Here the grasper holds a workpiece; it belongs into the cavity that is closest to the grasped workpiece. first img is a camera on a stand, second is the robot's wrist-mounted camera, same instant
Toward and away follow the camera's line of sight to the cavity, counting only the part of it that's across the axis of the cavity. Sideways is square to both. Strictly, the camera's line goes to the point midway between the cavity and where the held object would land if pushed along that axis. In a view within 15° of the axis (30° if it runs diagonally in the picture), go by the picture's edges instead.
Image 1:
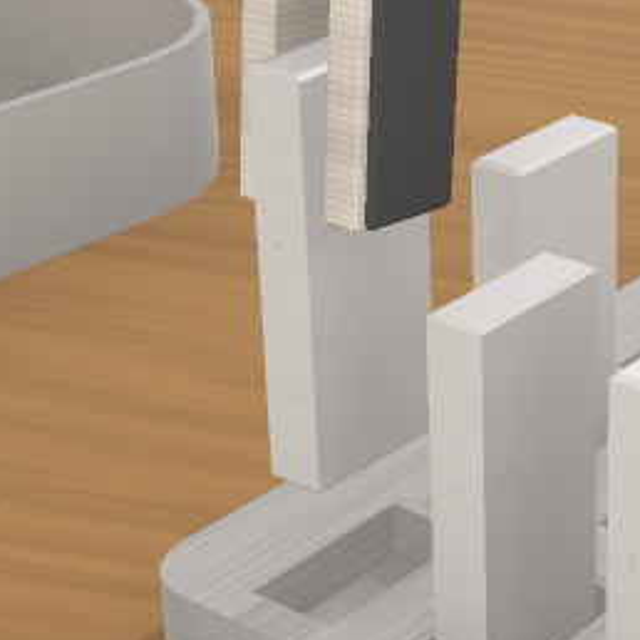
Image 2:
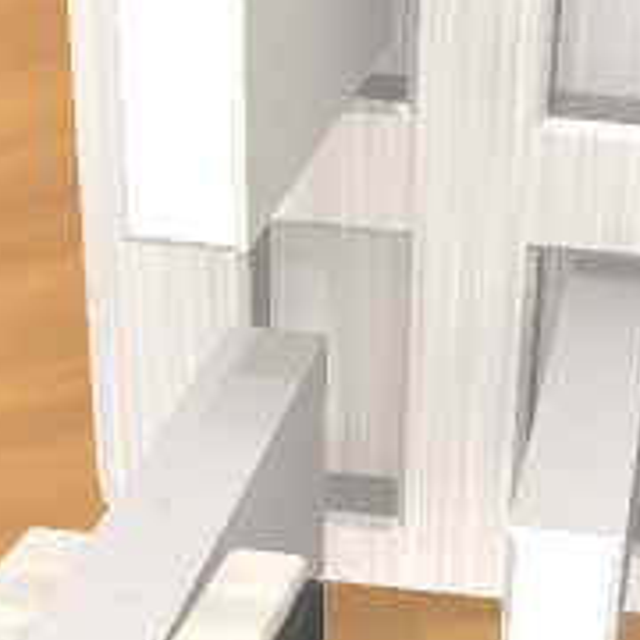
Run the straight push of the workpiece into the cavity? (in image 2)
Yes. It's lined up and straight, so slide it straight in.

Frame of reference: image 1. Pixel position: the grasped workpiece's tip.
[355, 454]

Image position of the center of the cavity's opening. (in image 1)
[362, 555]

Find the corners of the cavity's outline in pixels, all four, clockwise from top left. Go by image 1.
[250, 585], [392, 497], [470, 528], [330, 620]

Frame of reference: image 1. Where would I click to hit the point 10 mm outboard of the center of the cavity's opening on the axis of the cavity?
[359, 490]

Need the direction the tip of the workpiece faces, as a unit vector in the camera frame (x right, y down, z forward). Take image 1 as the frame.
[-0.01, 0.91, 0.43]

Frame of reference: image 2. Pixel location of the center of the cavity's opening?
[323, 380]

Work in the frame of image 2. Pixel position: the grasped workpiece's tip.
[280, 448]

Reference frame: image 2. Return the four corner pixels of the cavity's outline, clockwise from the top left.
[246, 226], [401, 242], [394, 522], [251, 507]

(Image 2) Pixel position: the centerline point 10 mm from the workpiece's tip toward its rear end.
[253, 500]

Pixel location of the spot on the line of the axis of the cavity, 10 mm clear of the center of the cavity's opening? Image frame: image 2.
[300, 425]

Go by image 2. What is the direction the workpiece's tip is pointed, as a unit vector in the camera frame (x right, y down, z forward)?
[0.08, -0.51, 0.86]

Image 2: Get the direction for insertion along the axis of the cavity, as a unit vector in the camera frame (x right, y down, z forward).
[0.08, -0.51, 0.85]

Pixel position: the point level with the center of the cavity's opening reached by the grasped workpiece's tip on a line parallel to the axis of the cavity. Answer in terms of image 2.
[315, 378]

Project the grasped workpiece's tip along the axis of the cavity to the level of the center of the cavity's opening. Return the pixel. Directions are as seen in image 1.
[359, 553]
